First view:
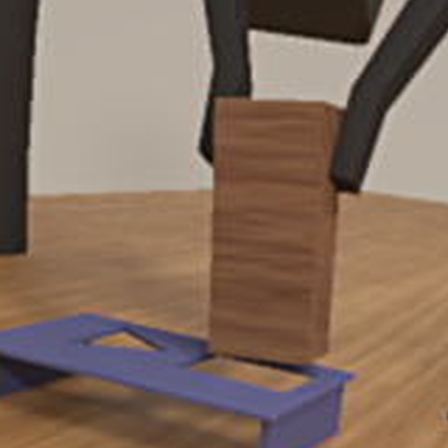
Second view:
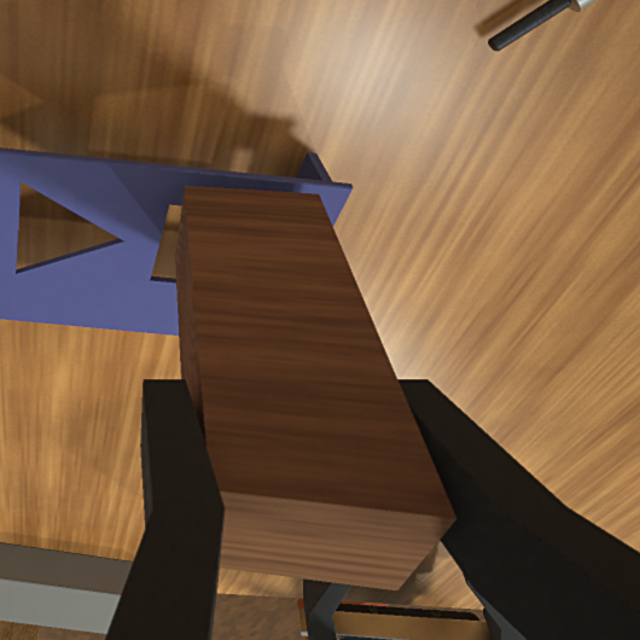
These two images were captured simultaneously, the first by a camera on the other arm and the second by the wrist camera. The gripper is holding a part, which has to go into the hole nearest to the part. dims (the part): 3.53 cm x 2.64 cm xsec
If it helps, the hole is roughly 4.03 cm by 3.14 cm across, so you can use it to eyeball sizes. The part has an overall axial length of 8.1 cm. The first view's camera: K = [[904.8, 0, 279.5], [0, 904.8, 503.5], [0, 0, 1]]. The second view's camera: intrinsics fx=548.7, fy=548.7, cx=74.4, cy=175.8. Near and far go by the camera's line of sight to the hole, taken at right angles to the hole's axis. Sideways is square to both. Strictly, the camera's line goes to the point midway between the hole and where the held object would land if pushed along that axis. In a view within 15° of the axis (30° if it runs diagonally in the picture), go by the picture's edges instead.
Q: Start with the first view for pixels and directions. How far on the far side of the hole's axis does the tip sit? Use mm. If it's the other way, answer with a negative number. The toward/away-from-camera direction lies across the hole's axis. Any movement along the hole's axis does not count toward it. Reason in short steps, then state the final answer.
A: The first view: tip at (269, 353), hole at (249, 370)
The second view: tip at (242, 227), hole at (225, 251)
Let g be the gap along the axis, d the offset away from the first view's camera, and s the offset to the right in the first view
s ≈ 6.2 mm
In the first view it looks 6.5 mm out along the axis: 0.97 g + 0.25 d = 6.5
In the second view it looks -5.4 mm out along the axis: 0.71 g - 0.7 d + 0.01 s = -5.4
Solving: g = 3.7 mm, d = 11.6 mm
Final answer: 11.6
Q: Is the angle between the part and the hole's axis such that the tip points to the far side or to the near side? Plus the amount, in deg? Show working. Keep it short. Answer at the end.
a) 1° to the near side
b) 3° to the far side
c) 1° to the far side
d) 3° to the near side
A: If it were straight, the part would be seen about 77° from end-on
It's seen about 80° from end-on
Its rear end leans 80 - 77 = 3° to the far side, so its tip points to the near side
Final answer: d
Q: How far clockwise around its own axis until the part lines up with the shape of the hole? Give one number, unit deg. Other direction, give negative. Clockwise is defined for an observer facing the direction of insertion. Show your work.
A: Across its tip, its midline runs from (222, 348) to (317, 359)
Matched to the hole, that would run from (224, 347) to (316, 360)
So it's rolled about 6° counterclockwise
Final answer: 6
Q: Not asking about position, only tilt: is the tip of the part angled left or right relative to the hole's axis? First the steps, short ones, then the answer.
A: Tip at (269, 353)
50 mm back along its center line: (277, 203)
If it were straight, that would be at (286, 204)
The difference has a component of 9.8 px left
At about 3.03 px/mm, that's 9.8 / 3.03 = 3.2 mm
Its rear end leans asin(3.2 / 50) = 4° that way, so its tip points right
Final answer: Right
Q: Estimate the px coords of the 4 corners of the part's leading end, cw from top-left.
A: (208, 354), (235, 343), (328, 353), (306, 365)
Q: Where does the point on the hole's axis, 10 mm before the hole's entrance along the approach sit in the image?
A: (252, 341)
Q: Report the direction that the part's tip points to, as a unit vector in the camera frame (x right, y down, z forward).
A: [-0.05, 0.94, 0.33]
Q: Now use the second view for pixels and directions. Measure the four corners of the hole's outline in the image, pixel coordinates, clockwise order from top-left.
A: (169, 204), (308, 218), (274, 292), (149, 280)
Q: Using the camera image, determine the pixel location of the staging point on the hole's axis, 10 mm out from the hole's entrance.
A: (231, 275)
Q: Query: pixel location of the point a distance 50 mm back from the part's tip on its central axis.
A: (275, 381)
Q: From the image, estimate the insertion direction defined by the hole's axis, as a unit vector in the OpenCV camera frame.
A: [0.04, -0.59, 0.81]
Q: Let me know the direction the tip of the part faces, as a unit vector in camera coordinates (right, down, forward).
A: [0.12, -0.56, 0.82]
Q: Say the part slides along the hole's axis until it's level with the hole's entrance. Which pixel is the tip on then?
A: (240, 219)
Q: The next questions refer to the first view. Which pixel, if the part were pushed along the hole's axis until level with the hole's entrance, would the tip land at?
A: (268, 364)
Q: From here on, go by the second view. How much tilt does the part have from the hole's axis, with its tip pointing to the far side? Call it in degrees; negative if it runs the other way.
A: 3
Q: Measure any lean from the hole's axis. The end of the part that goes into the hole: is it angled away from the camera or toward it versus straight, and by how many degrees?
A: Away from the camera, 3°
